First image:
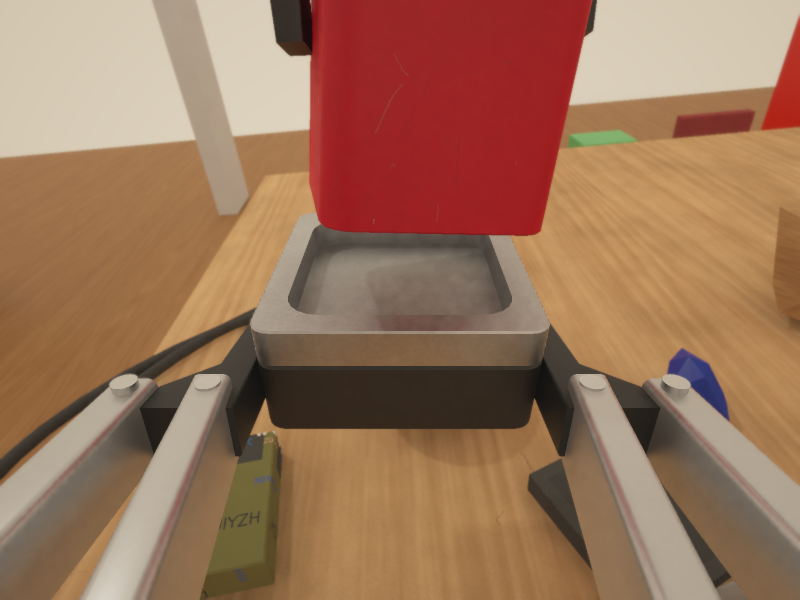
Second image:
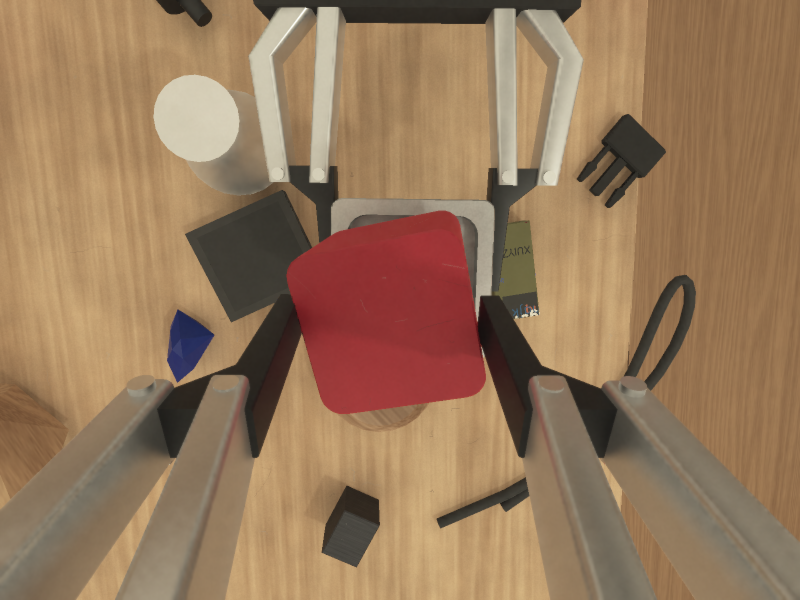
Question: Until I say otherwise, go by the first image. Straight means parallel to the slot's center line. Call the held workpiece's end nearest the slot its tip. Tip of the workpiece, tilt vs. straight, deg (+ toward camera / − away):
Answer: 8°
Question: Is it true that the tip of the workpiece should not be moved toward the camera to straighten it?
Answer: Yes
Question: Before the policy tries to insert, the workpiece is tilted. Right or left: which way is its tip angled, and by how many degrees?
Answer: Left, 5 degrees
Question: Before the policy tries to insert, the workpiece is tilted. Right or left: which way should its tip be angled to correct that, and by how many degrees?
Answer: Right, 5 degrees
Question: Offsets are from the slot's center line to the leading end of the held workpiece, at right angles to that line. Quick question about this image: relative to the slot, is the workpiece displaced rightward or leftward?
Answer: It's displaced rightward.
